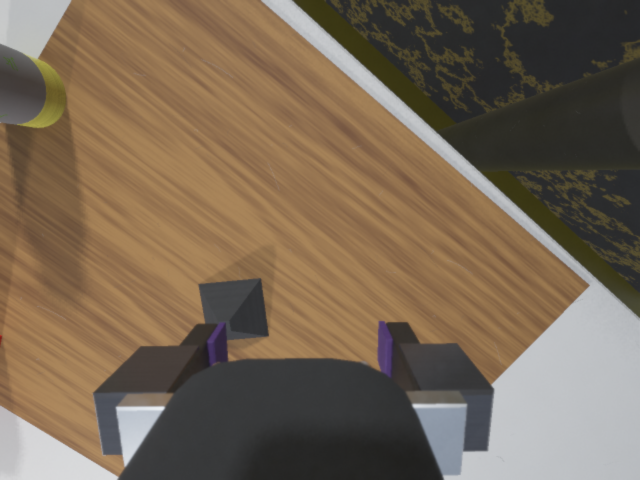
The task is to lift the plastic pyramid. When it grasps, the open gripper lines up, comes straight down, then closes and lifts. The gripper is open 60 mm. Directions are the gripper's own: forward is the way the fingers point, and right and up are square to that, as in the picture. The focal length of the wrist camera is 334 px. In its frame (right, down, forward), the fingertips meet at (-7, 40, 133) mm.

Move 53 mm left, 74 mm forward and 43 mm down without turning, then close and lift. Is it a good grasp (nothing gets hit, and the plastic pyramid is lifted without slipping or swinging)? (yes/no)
no

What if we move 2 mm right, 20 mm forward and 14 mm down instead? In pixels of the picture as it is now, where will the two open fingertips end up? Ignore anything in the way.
(245, 347) and (373, 346)

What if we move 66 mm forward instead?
(257, 286) and (358, 286)
